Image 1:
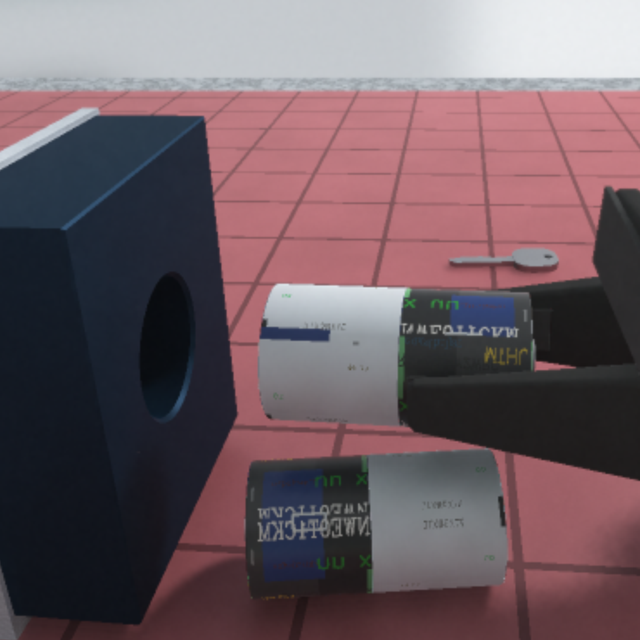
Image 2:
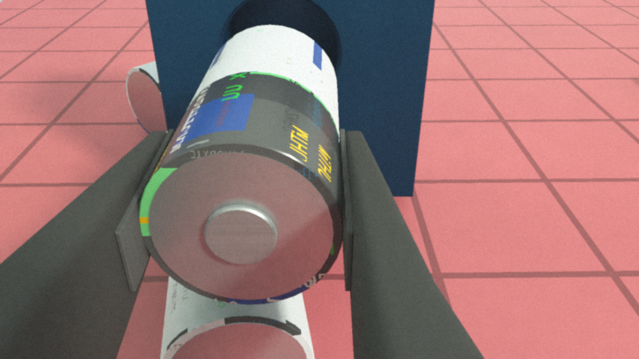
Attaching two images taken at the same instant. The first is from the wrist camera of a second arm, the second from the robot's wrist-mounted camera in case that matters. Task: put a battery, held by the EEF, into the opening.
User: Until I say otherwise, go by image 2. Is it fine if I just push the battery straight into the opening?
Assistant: Yes. It's lined up and straight, so guide it straight in.
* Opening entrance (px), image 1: (170, 346)
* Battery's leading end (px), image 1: (274, 350)
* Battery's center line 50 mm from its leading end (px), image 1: (480, 360)
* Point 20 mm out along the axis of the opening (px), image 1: (248, 349)
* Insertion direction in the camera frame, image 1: [-0.99, -0.03, 0.11]
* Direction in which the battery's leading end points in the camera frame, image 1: [-0.99, -0.03, 0.12]
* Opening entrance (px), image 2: (280, 54)
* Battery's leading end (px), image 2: (273, 88)
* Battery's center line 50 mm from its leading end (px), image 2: (249, 195)
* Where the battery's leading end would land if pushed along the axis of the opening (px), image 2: (280, 54)
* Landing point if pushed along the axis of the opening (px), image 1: (169, 346)
